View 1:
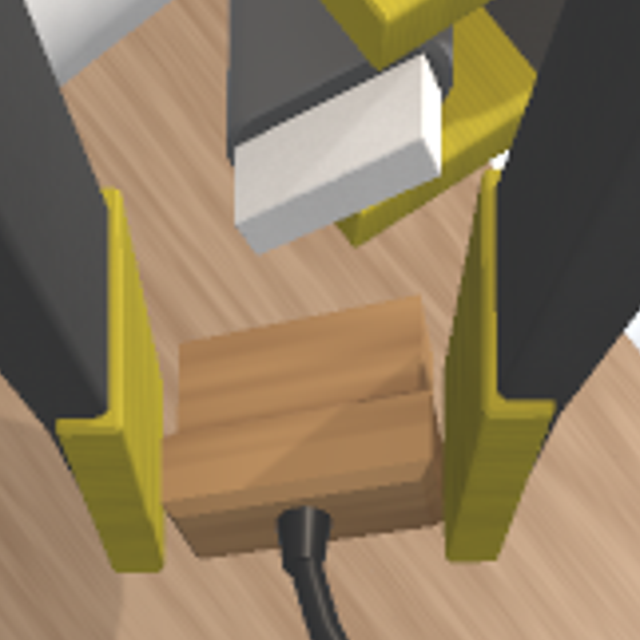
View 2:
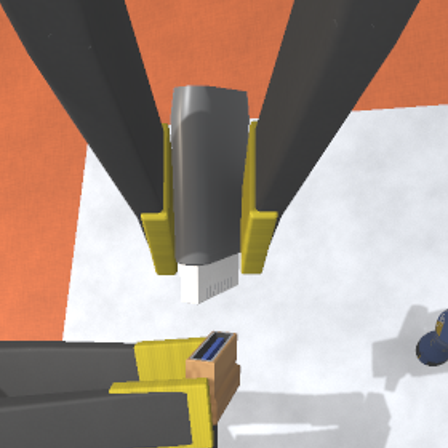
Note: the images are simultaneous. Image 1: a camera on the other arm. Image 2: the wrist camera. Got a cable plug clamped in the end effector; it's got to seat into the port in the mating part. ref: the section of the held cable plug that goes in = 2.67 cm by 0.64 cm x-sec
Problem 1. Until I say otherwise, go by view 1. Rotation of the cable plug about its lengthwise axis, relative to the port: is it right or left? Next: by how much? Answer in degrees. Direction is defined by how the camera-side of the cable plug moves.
left, 13°

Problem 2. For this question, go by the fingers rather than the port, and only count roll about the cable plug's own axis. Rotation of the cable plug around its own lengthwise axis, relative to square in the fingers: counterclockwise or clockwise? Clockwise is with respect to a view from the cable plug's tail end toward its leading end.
clockwise

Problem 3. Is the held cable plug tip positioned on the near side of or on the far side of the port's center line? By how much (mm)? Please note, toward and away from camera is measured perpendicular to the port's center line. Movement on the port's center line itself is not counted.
near side, 0.6 mm

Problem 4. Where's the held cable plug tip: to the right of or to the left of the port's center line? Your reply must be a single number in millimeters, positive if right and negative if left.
3.4

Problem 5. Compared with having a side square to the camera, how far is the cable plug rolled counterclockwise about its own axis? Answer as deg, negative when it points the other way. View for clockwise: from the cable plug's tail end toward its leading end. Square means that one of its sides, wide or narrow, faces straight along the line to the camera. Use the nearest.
-26
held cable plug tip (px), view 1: (334, 201)
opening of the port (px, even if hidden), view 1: (306, 345)
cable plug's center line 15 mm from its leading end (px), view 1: (336, 96)
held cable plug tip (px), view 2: (211, 293)
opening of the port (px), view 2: (213, 345)
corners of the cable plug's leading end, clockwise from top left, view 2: (180, 301), (222, 283), (238, 285), (198, 304)
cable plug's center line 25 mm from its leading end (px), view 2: (211, 208)
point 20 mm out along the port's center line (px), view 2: (213, 288)
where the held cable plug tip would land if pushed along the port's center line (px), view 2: (210, 348)
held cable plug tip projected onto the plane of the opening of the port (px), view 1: (333, 341)
